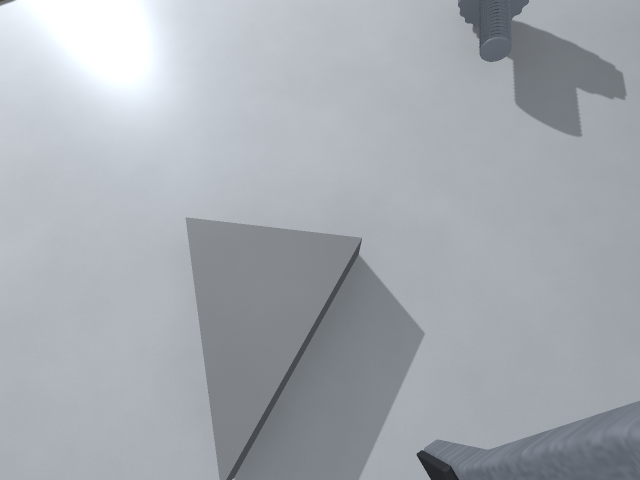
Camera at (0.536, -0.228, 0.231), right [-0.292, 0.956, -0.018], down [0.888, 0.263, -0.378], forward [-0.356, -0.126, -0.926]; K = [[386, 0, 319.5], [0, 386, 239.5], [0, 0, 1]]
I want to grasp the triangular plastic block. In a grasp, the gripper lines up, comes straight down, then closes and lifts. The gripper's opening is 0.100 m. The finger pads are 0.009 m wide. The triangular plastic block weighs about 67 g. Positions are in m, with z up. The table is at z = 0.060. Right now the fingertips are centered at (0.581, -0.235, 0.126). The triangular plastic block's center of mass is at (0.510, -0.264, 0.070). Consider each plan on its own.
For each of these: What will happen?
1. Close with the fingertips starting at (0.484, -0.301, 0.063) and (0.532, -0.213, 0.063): A finger hits the triangular plastic block on the way in.
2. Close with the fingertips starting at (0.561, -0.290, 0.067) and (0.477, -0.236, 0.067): A finger hits the triangular plastic block on the way in.
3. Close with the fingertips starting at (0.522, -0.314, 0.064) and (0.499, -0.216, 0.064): It's held firmly, and lifts cleanly.
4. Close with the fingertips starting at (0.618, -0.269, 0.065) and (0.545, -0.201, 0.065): The fingers miss it, and close on air.
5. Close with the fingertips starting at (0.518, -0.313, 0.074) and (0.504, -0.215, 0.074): It's held firmly, and lifts cleanly.
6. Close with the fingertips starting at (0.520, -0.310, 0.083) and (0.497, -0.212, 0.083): The fingers miss it, and close on air.
